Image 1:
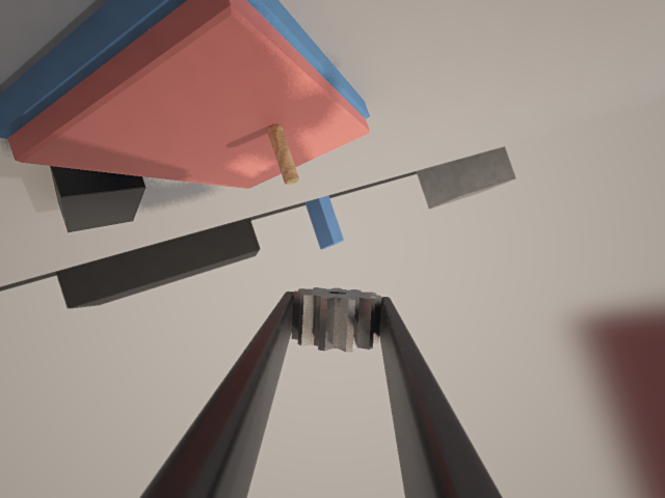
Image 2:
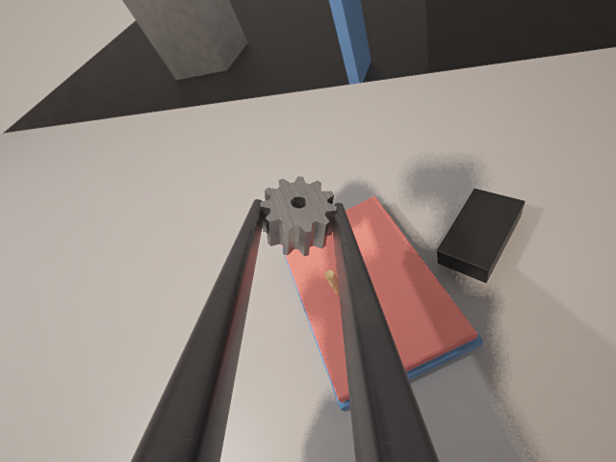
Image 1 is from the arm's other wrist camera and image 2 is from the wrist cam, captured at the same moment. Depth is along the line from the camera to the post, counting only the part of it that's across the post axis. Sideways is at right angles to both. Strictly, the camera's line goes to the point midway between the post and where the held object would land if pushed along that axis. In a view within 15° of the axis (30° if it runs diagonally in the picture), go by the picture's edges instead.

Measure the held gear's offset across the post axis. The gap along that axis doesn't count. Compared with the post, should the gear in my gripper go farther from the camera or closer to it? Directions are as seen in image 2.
It should go closer to the camera.
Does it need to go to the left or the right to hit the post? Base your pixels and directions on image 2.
right
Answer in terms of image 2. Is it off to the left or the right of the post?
left
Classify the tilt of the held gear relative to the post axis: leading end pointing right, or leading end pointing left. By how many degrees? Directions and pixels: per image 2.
Left, 20°
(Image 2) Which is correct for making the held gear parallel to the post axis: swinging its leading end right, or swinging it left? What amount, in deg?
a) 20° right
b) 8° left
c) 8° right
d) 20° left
a
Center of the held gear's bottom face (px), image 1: [337, 292]
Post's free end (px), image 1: [292, 182]
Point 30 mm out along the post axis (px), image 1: [318, 259]
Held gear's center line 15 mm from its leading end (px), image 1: [335, 333]
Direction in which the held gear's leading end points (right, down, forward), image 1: [0.05, -1.00, 0.00]
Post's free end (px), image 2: [329, 273]
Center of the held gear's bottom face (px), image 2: [297, 227]
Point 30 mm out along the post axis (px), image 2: [312, 244]
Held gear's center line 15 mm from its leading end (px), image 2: [298, 205]
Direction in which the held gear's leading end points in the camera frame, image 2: [-0.05, 0.62, 0.79]
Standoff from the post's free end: 43.9 mm
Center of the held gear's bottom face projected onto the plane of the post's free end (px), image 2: [324, 273]
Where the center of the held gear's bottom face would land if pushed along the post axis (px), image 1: [299, 180]
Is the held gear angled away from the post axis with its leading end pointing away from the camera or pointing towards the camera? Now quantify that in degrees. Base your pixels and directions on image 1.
Towards, 2°
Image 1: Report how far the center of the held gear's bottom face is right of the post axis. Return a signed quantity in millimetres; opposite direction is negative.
2.8
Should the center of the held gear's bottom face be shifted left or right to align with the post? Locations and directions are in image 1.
Left
